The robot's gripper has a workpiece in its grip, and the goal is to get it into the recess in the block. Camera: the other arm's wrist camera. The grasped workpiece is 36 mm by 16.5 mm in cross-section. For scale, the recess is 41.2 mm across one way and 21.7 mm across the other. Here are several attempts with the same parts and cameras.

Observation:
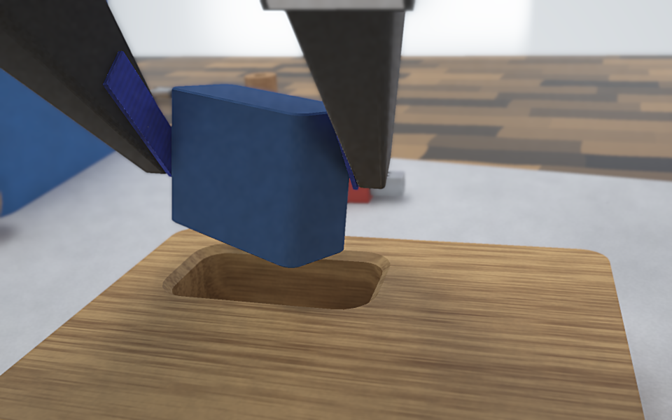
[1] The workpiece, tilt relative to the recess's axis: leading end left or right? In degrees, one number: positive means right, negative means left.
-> -8
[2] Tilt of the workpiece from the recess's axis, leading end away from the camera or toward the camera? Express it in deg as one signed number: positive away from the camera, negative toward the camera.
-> -3
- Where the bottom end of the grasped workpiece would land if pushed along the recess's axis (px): (258,272)
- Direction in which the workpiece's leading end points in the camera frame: [-0.07, 0.95, 0.29]
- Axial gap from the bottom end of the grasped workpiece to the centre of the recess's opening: 8.5 mm

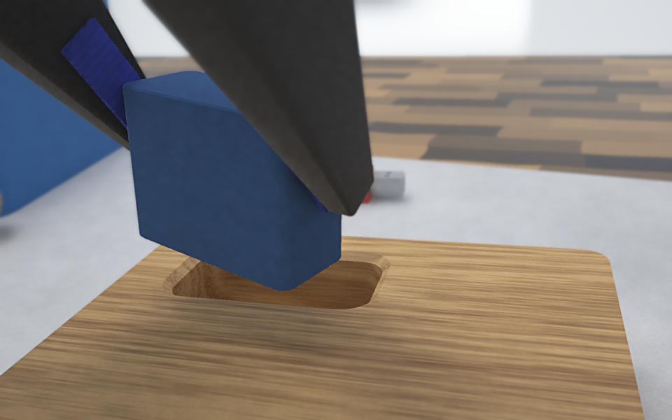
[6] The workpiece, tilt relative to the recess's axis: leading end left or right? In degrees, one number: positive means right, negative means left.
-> -4
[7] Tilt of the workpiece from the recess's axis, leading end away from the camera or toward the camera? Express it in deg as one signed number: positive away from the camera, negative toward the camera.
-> 2
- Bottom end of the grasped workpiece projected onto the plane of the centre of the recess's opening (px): (245,311)
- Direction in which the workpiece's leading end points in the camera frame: [-0.01, 0.92, 0.39]
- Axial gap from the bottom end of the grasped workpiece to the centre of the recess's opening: 13.2 mm

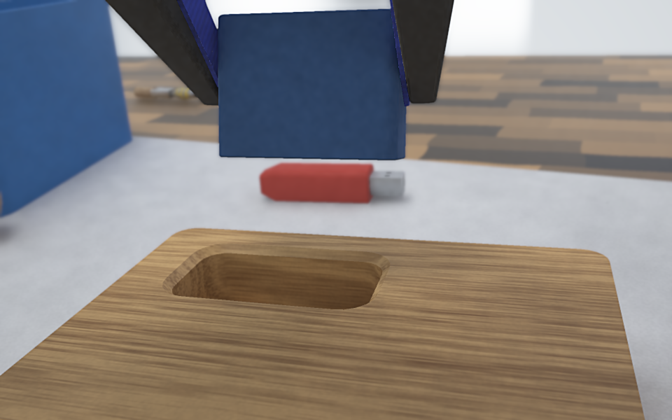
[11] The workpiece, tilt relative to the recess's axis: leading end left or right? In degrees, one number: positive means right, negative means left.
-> -5
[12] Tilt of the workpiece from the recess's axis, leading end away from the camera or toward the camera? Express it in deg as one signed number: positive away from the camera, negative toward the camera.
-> -15
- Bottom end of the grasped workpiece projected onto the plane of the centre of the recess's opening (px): (320,255)
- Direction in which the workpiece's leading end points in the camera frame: [-0.01, 0.99, 0.10]
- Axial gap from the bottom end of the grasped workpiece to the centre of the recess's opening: 21.8 mm

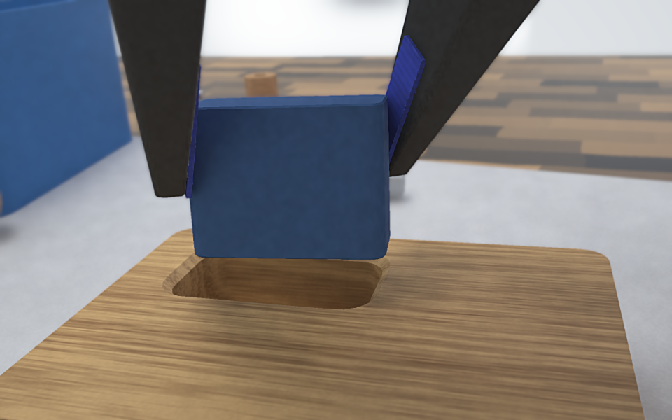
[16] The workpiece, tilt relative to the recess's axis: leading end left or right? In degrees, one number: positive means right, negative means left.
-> -2
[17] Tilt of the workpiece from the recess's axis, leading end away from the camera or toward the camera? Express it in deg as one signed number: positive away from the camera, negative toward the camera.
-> -6
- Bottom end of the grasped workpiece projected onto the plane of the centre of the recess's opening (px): (298,283)
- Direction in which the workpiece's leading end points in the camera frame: [0.04, 0.97, 0.26]
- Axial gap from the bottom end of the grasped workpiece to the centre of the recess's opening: 8.3 mm

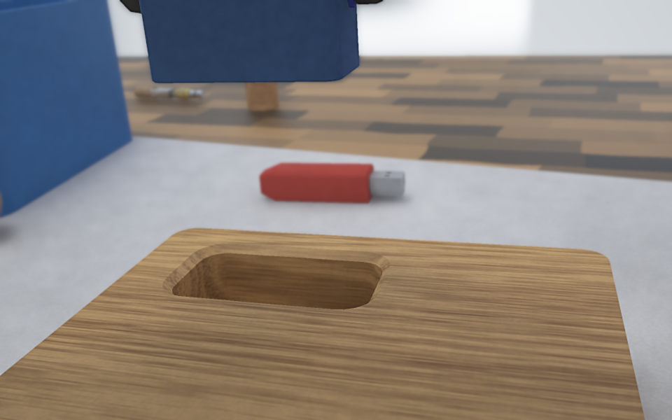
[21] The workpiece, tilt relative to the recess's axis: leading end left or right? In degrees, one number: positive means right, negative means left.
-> 0
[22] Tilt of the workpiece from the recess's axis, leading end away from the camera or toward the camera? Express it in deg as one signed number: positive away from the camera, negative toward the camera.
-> 0
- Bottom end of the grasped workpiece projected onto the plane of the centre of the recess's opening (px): (277,272)
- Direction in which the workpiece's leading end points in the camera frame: [0.06, 0.93, 0.36]
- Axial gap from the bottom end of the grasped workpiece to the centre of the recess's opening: 40.5 mm

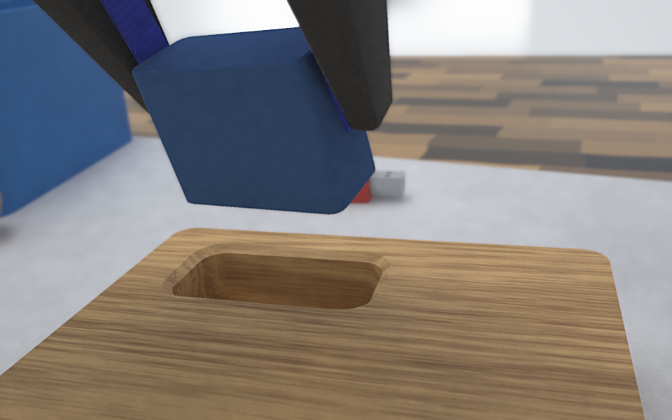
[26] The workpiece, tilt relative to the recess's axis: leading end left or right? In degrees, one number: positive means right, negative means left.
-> 12
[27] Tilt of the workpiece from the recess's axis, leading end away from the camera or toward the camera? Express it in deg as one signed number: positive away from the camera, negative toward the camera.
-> 9
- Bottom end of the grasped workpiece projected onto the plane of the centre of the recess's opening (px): (287,278)
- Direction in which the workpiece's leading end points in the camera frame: [0.24, 0.82, 0.51]
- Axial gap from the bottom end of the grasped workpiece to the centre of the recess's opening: 19.8 mm
